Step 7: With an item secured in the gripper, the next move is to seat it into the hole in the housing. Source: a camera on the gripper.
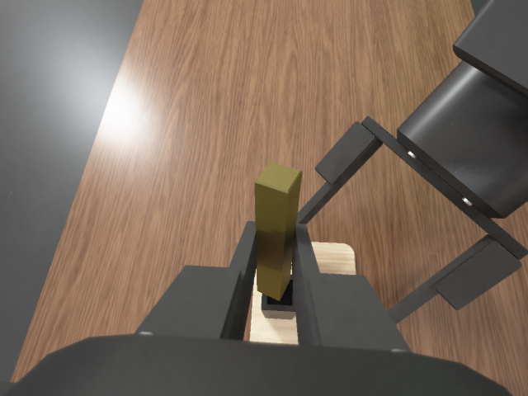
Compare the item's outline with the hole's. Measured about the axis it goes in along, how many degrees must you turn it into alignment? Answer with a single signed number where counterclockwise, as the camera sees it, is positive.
+22 degrees
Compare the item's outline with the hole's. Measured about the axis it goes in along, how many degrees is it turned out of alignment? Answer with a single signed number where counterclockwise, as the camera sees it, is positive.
-22 degrees
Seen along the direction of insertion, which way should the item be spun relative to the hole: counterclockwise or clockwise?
It should be spun counterclockwise.
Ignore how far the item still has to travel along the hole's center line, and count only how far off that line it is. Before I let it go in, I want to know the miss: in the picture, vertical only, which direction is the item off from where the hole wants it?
Up
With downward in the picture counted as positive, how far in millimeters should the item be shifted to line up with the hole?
+2 mm
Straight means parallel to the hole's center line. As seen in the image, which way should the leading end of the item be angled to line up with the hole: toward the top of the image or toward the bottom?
top
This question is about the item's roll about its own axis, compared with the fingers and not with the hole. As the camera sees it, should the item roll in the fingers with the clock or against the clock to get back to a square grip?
against the clock
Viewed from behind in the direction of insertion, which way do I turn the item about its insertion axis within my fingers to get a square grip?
Anticlockwise
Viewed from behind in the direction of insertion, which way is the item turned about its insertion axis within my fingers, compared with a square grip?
Clockwise
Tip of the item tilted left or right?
Left
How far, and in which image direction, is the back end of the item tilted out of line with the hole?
2° to the right
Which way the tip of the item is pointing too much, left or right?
It points too much to the left.
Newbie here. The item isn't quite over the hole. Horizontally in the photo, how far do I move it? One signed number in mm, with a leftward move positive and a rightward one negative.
-3 mm
